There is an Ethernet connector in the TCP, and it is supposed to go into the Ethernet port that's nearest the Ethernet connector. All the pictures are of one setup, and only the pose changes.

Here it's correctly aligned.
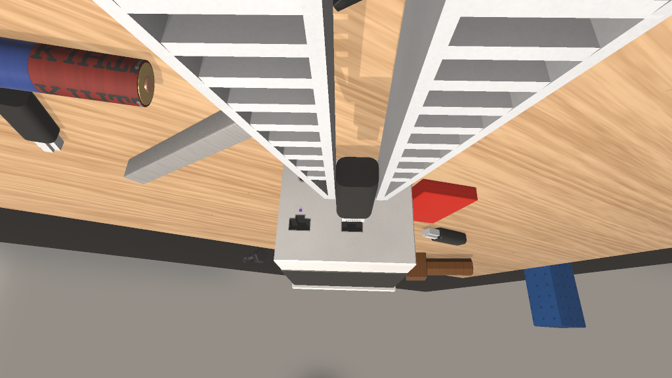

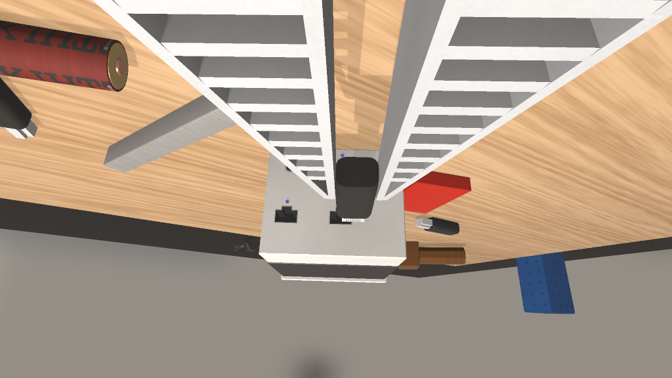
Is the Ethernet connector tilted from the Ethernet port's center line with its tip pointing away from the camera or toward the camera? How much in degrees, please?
toward, 2 degrees

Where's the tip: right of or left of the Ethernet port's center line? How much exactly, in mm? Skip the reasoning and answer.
right, 7 mm

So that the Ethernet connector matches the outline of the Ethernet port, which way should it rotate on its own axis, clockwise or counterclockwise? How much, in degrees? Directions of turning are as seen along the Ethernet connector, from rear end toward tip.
0 degrees

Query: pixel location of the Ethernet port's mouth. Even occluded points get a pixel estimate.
[340, 217]

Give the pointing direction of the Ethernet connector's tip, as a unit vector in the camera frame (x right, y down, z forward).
[0.01, 0.39, 0.92]

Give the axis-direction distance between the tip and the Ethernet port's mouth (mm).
9 mm

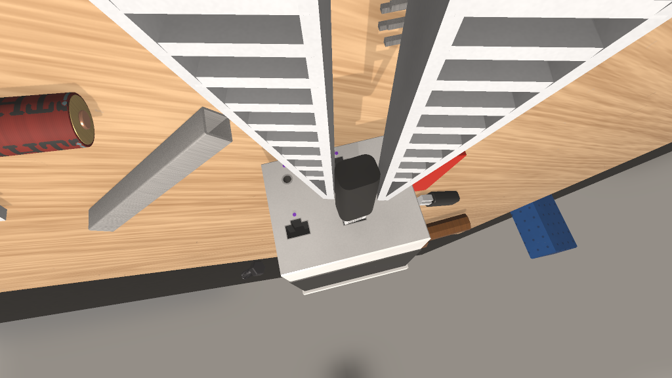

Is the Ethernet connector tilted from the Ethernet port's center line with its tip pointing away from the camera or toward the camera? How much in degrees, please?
toward, 3 degrees

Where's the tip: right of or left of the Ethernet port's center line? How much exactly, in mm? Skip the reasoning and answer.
0 mm

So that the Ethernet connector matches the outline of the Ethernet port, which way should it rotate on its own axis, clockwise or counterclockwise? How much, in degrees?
clockwise, 5 degrees

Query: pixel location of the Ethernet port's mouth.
[353, 216]

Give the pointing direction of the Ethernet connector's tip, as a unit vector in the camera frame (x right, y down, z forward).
[0.01, 0.39, 0.92]

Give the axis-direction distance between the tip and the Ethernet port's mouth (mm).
0 mm

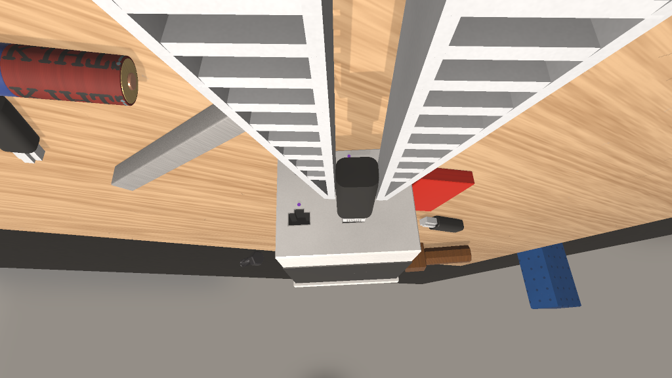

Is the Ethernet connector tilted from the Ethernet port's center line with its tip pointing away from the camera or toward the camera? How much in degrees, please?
0 degrees

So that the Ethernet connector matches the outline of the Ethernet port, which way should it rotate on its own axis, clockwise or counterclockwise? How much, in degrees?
counterclockwise, 1 degree

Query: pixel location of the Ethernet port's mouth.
[353, 216]

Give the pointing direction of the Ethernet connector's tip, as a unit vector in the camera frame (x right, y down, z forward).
[0.02, 0.39, 0.92]

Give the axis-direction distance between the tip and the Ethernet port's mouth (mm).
11 mm

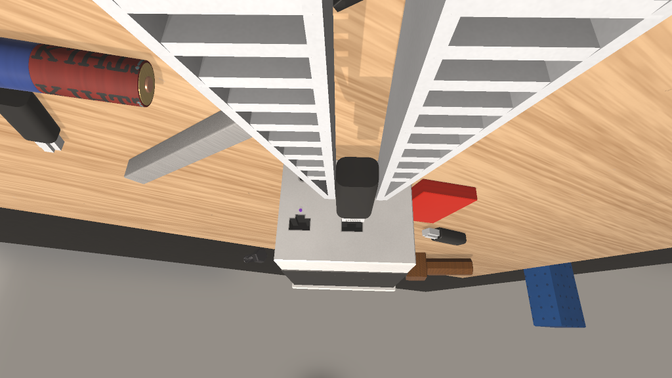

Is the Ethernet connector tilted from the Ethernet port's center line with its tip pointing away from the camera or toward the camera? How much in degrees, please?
0 degrees

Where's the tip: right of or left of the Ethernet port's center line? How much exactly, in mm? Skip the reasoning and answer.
0 mm

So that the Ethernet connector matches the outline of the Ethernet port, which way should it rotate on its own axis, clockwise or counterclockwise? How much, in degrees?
0 degrees

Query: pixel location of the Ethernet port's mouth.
[352, 225]

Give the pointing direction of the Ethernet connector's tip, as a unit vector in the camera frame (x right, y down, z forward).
[0.01, 0.39, 0.92]

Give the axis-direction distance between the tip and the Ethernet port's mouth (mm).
18 mm

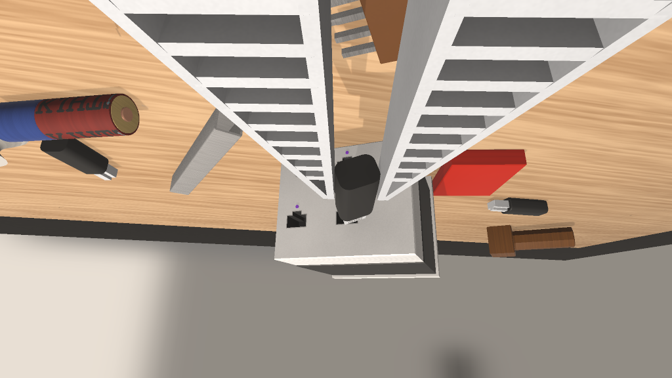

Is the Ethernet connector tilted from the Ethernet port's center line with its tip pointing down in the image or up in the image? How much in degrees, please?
down, 4 degrees

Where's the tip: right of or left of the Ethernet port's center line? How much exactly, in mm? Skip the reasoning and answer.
right, 4 mm

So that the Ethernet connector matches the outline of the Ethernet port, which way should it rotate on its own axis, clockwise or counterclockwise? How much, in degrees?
clockwise, 20 degrees

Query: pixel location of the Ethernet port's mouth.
[346, 217]

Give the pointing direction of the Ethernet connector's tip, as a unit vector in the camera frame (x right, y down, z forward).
[0.01, 0.39, 0.92]

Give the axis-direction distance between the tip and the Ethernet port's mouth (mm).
3 mm

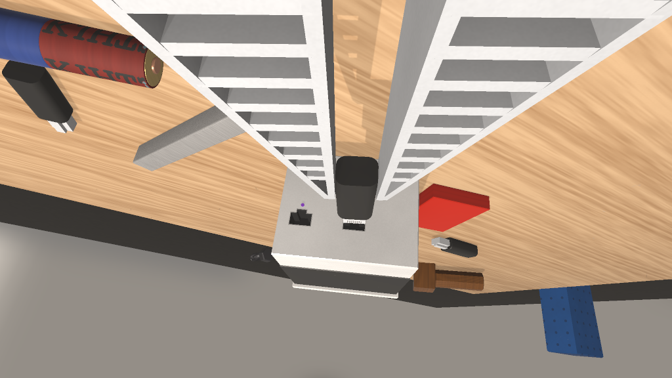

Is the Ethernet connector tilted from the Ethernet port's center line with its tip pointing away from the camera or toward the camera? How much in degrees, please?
0 degrees

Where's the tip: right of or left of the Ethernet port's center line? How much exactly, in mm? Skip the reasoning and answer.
0 mm

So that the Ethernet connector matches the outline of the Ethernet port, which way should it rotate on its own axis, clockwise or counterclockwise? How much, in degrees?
clockwise, 2 degrees

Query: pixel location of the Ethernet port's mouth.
[354, 223]

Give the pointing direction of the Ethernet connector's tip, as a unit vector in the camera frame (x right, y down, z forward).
[0.03, 0.41, 0.91]

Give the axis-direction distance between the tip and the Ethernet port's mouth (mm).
11 mm

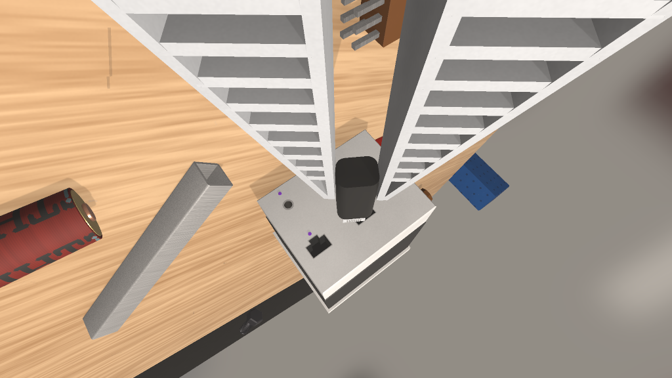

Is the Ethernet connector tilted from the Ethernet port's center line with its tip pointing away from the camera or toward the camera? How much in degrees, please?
0 degrees

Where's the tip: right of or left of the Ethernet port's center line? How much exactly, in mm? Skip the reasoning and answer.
left, 5 mm

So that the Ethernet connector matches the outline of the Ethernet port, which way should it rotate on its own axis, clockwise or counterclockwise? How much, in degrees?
counterclockwise, 32 degrees

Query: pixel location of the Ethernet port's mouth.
[363, 213]

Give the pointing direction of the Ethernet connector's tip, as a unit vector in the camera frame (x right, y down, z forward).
[0.01, 0.39, 0.92]

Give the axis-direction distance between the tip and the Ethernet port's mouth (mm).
9 mm
